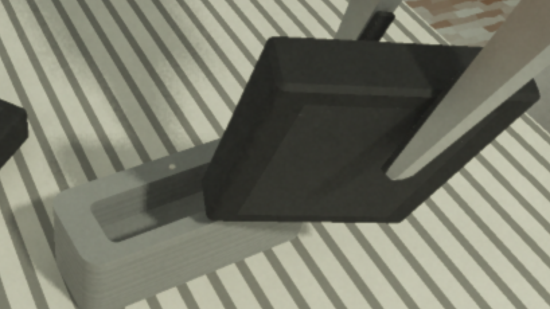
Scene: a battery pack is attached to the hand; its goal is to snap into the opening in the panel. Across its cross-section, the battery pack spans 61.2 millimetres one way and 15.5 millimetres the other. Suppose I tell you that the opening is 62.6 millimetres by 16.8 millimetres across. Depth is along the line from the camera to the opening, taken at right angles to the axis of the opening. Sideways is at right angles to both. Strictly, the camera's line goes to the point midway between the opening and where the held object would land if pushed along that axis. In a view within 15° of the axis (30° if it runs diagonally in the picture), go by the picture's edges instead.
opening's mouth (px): [189, 191]
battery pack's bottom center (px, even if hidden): [301, 202]
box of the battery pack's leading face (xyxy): [203, 181, 397, 222]
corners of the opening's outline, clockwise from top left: [86, 204], [258, 145], [288, 179], [111, 245]
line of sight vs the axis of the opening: 43°
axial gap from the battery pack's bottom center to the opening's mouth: 3 mm
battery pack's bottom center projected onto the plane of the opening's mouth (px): [298, 208]
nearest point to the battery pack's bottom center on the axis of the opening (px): [191, 184]
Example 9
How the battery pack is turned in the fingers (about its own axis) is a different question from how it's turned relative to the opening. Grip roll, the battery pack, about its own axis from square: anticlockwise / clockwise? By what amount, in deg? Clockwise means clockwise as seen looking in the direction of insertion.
clockwise, 22°
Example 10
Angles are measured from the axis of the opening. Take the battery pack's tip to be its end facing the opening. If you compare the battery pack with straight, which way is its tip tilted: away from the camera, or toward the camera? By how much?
Away from the camera, 7 degrees
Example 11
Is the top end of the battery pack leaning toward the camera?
Yes
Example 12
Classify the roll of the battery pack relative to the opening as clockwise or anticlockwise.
clockwise
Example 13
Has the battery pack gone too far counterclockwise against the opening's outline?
No
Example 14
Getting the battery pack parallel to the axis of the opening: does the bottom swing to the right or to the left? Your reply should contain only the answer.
right
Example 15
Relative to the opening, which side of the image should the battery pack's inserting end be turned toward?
Right
